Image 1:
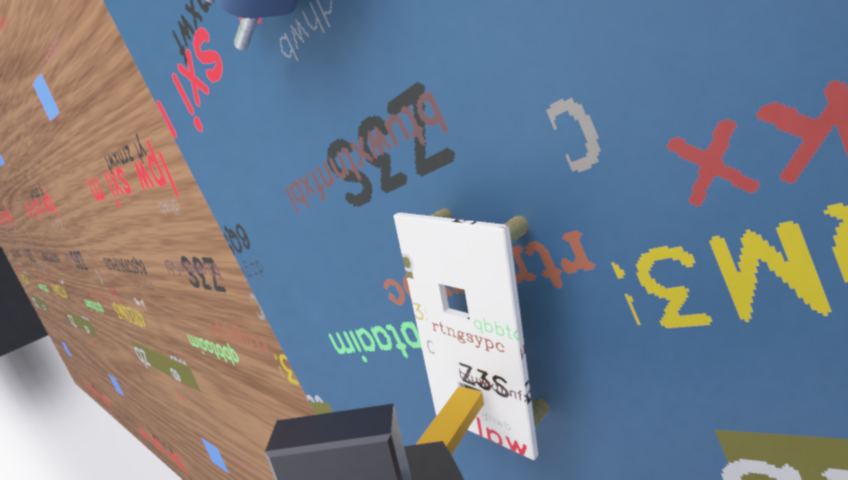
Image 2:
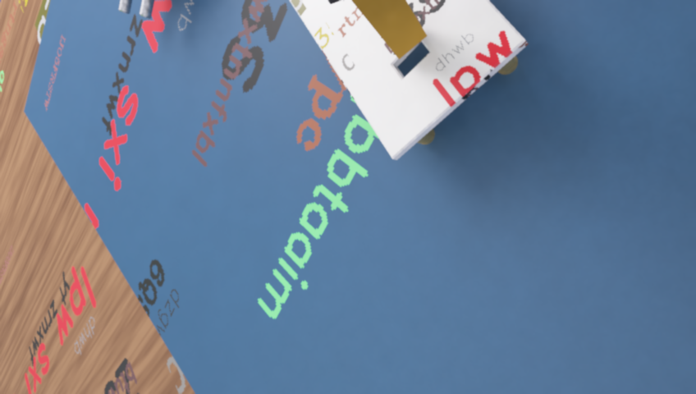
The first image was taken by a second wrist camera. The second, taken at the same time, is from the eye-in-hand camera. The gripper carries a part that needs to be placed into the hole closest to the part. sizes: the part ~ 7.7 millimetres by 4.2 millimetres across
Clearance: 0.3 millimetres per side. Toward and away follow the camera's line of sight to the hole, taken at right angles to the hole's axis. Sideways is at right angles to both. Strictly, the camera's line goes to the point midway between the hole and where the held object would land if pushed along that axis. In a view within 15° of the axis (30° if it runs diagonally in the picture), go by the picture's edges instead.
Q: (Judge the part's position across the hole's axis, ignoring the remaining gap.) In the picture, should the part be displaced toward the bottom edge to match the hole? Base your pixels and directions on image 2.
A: Yes
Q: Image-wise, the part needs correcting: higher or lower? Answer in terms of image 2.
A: Lower
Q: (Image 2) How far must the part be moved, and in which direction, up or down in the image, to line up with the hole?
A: 2.6 mm down
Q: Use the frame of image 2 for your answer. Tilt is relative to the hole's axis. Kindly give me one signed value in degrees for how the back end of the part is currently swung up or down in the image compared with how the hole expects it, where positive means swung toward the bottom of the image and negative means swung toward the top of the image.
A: -11°
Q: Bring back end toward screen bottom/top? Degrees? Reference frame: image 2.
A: Toward screen bottom, 11°
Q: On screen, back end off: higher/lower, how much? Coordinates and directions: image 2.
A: Higher, 11°
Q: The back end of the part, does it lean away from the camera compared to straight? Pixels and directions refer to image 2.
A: No
